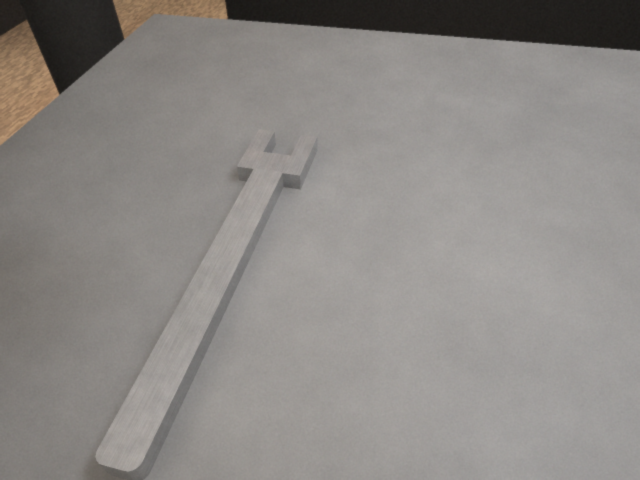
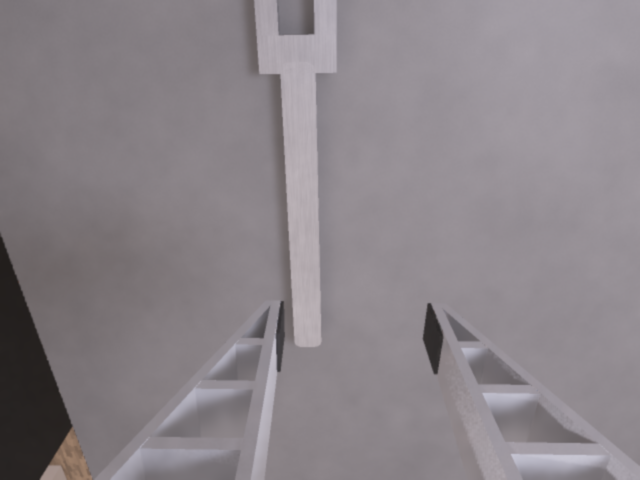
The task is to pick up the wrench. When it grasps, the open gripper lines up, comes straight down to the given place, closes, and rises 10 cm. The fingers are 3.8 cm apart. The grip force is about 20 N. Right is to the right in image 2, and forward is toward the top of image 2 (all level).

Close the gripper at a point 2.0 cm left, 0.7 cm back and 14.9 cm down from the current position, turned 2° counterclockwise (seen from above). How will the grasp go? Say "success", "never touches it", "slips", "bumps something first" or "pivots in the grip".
success
